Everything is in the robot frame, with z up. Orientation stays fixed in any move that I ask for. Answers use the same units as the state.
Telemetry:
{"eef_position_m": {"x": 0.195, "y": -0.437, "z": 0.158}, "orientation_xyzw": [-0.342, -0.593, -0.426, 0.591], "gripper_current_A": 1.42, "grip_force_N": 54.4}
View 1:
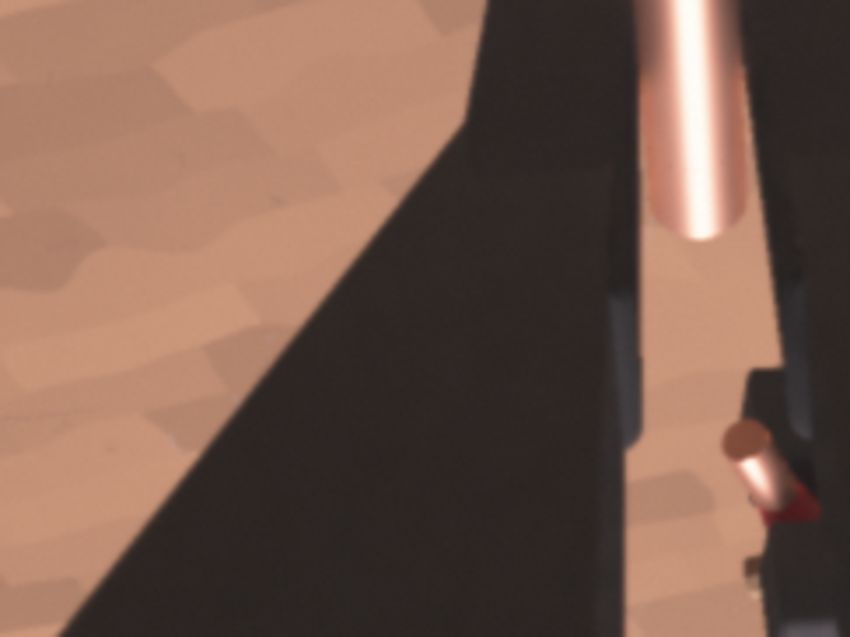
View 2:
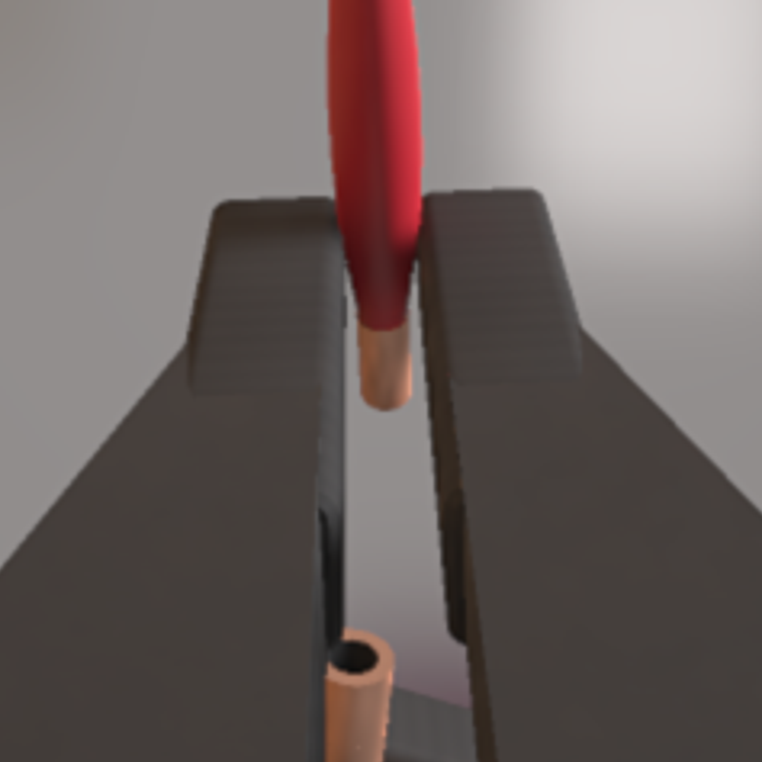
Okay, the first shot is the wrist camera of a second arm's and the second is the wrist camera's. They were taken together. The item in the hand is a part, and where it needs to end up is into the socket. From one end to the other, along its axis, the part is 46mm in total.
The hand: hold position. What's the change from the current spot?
{"x": 0.000, "y": 0.000, "z": 0.000}
